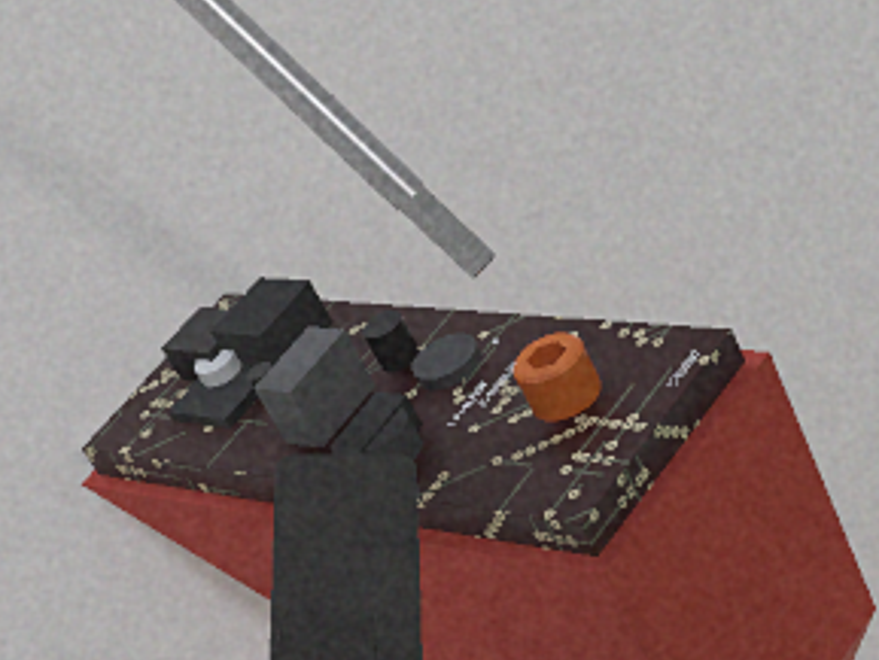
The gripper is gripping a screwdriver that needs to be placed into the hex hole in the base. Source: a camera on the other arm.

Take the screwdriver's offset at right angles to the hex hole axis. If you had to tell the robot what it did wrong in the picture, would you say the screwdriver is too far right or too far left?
I'd say it's too far left.

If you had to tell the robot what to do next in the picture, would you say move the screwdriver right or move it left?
I'd say move it right.

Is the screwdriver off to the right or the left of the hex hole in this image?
The left

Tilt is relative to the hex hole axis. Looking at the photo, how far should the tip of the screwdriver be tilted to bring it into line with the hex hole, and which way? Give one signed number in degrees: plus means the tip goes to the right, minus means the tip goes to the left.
-20°

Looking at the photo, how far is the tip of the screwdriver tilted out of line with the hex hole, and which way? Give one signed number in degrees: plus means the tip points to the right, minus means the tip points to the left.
20°

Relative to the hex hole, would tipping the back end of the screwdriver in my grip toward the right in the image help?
Yes

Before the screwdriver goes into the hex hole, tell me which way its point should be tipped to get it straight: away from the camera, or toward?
Away
